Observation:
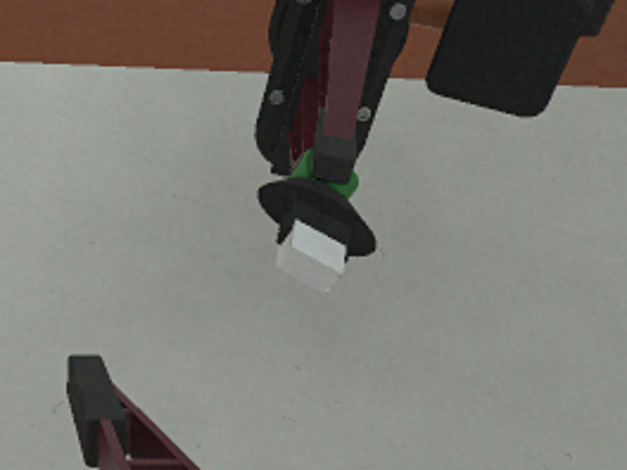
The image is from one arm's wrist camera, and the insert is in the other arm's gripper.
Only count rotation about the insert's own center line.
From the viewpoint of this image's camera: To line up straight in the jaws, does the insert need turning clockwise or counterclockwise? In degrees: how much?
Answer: counterclockwise, 17 degrees
